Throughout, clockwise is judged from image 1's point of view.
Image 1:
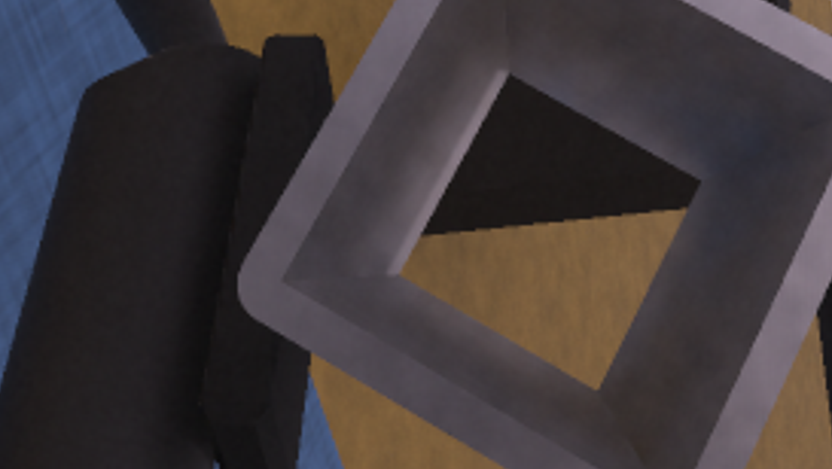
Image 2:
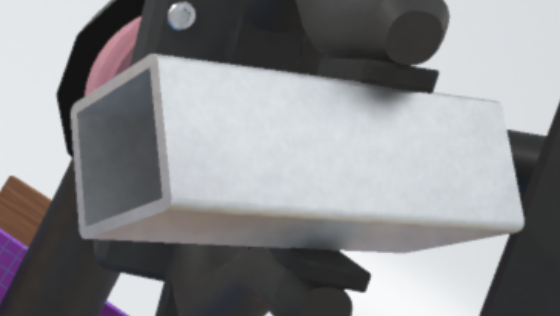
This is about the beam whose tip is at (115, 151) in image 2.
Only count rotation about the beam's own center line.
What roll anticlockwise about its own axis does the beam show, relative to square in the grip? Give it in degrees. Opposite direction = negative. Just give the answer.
-29
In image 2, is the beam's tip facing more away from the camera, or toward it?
Toward
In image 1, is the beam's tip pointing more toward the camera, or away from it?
Away
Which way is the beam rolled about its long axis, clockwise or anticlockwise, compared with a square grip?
Clockwise
